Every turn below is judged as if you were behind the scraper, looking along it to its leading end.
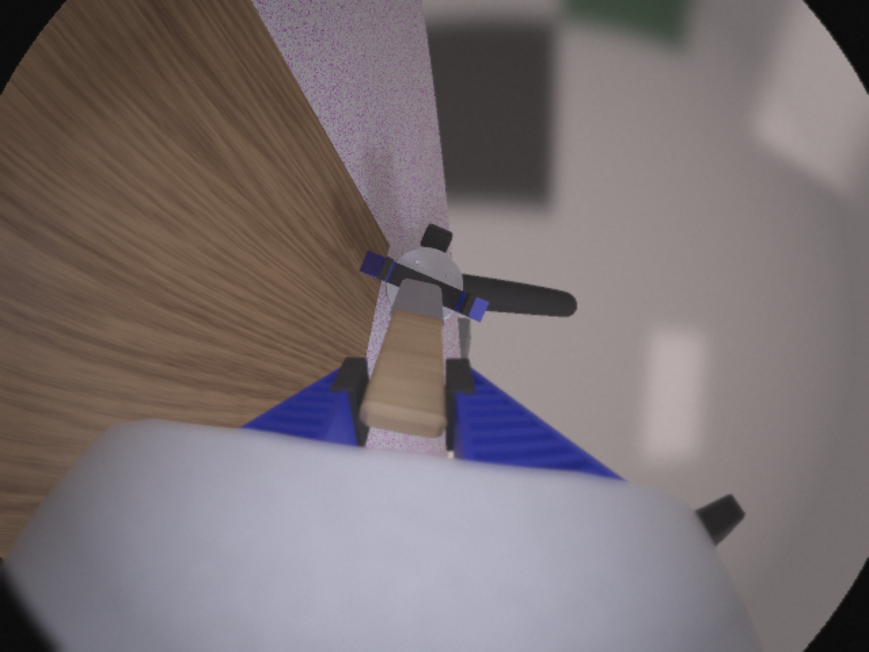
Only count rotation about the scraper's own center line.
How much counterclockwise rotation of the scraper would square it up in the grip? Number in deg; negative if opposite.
+13
